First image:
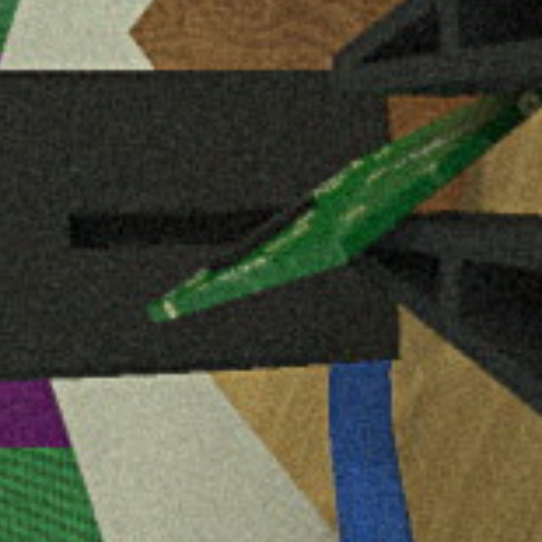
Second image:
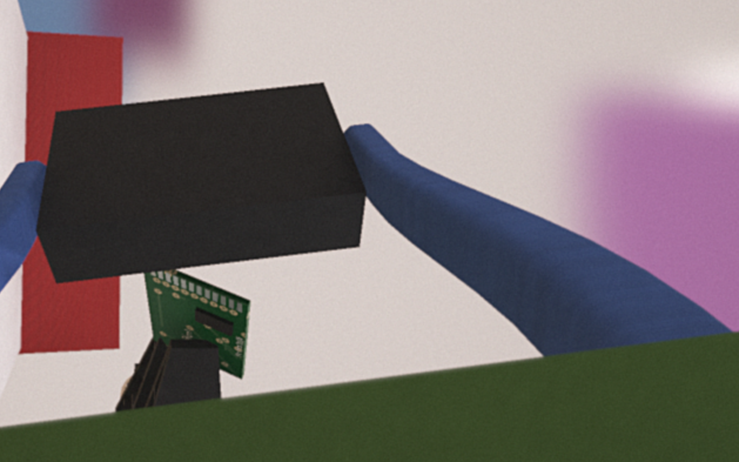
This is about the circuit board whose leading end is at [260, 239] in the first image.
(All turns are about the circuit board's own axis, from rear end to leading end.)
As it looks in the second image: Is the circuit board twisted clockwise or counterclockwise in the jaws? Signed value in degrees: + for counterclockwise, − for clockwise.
-31
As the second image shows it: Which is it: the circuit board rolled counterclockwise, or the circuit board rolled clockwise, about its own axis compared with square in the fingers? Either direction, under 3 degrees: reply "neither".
Clockwise
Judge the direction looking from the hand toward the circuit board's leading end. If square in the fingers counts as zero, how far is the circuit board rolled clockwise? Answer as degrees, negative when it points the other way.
-31
